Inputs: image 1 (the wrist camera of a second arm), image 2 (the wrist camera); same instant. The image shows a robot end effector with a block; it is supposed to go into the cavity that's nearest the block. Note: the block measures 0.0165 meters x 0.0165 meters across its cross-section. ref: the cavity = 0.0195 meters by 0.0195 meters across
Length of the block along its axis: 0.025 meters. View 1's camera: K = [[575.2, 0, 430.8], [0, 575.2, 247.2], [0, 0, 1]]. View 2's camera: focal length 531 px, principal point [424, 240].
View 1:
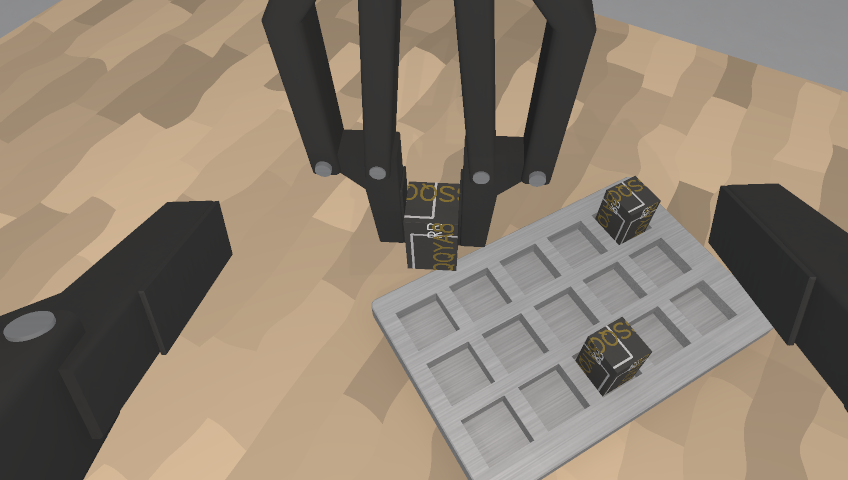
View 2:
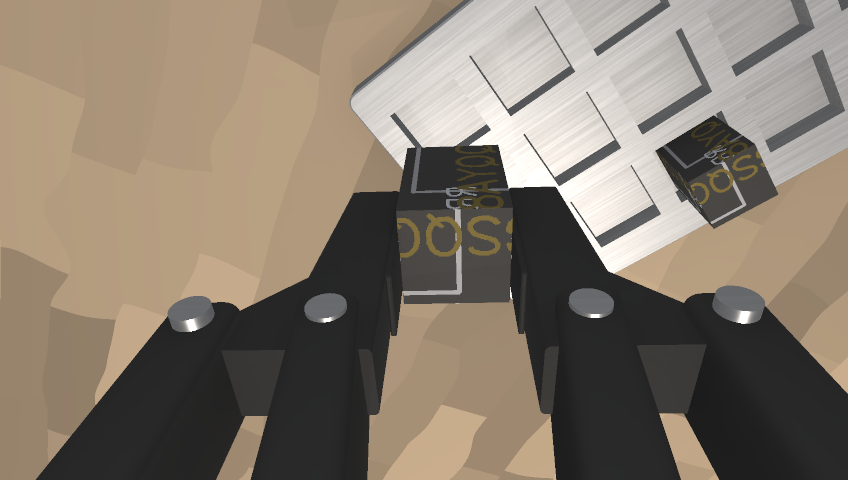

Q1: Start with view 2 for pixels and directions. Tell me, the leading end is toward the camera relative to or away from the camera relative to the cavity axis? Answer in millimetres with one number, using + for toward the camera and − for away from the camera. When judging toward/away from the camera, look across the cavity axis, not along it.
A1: 3.2
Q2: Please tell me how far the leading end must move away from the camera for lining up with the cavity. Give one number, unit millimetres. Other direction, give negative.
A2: 3.2
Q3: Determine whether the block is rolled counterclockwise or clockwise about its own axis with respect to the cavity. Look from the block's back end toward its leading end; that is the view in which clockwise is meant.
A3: clockwise
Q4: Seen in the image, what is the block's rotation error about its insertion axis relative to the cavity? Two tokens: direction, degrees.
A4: clockwise 34
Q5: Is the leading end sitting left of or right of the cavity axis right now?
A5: right
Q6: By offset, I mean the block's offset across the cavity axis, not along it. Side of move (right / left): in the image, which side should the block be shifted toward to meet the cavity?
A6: Left
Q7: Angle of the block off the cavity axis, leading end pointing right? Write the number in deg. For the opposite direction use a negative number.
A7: 1
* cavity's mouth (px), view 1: [427, 321]
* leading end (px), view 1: [433, 249]
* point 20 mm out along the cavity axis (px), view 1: [427, 297]
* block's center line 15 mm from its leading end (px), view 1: [433, 223]
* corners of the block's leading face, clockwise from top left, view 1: [412, 229], [458, 232], [456, 271], [407, 268]
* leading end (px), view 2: [453, 187]
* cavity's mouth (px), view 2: [440, 123]
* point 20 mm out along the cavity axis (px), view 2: [441, 150]
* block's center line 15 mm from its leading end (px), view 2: [454, 225]
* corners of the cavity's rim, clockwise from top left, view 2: [390, 116], [448, 71], [491, 130], [433, 169]
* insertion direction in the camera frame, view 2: [0.02, -0.51, 0.86]
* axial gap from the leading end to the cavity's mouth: 47.5 mm
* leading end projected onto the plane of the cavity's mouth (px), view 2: [448, 110]
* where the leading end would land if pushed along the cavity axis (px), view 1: [433, 314]
